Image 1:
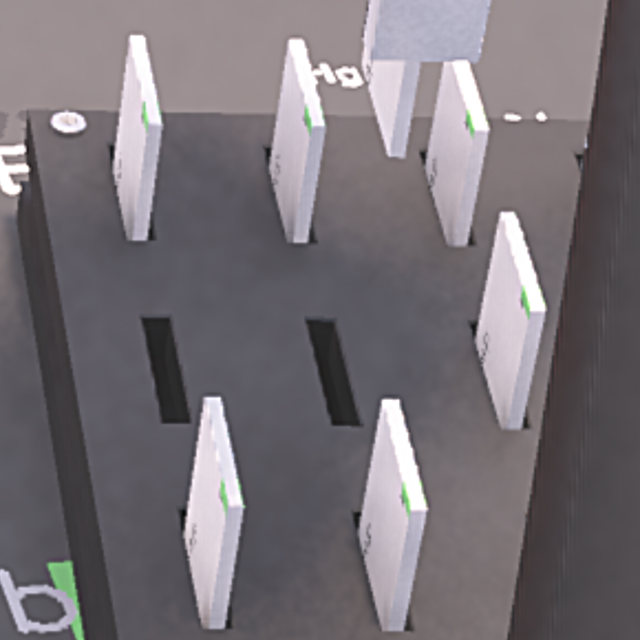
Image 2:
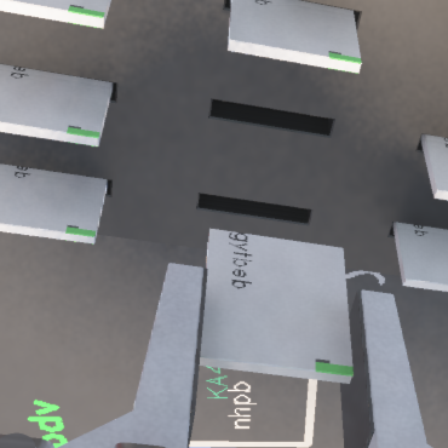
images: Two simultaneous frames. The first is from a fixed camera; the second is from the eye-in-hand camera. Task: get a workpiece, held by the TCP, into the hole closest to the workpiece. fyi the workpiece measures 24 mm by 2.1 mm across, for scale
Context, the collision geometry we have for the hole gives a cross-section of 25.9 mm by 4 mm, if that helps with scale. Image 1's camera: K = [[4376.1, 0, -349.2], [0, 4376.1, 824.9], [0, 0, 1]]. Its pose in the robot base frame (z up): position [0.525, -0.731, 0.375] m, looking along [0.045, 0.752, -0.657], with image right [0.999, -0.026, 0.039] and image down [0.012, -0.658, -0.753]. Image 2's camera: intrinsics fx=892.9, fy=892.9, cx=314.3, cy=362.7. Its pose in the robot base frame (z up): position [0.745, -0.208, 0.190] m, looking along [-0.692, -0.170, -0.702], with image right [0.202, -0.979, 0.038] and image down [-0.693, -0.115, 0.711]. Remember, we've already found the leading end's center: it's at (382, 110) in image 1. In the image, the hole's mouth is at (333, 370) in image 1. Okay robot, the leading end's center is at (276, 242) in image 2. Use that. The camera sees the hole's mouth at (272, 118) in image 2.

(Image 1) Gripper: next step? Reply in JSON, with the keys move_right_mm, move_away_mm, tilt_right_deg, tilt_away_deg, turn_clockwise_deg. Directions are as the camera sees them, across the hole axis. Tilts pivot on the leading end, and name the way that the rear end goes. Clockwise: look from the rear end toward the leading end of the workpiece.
{"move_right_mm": -0.5, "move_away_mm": 0.4, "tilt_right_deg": 0, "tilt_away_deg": -1, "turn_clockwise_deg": 0}
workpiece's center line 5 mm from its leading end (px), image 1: (387, 78)
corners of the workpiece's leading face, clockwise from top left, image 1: (361, 64), (376, 64), (404, 158), (388, 158)
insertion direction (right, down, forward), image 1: [-0.04, 0.75, 0.66]
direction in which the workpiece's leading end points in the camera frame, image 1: [-0.04, 0.76, 0.65]
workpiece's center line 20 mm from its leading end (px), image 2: (276, 318)
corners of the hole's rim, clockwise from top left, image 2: (212, 100), (333, 120), (329, 136), (210, 117)
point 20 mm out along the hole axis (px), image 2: (272, 171)
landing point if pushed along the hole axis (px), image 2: (274, 117)
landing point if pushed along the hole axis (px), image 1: (337, 372)

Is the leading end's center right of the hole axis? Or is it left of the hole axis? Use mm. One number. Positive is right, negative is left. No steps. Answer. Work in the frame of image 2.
0.5

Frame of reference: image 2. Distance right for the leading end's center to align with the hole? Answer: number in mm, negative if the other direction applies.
-0.5
